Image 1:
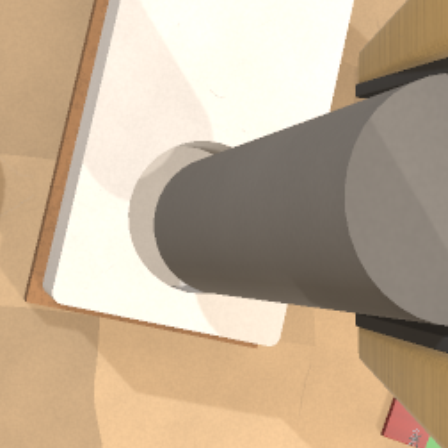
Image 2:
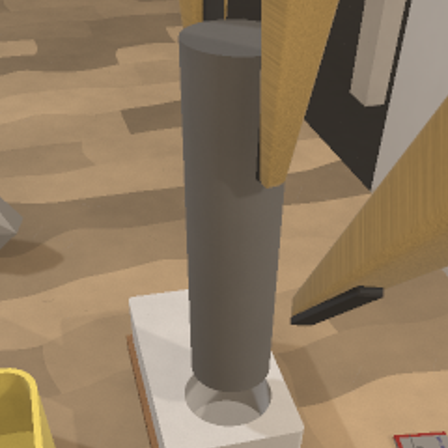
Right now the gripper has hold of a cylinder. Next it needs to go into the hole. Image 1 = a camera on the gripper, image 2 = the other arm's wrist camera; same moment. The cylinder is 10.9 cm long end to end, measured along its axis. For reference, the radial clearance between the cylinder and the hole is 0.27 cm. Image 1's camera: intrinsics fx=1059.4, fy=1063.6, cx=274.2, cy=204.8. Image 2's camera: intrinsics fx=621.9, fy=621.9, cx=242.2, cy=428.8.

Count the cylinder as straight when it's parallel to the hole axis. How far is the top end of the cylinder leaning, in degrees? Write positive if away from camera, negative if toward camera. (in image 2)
+3°
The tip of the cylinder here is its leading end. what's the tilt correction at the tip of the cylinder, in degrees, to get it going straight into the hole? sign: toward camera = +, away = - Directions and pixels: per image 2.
-3°
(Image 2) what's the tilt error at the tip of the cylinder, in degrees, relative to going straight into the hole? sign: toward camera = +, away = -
+3°
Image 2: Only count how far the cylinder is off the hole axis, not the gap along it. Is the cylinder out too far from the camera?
No
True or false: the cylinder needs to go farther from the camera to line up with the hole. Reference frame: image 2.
True
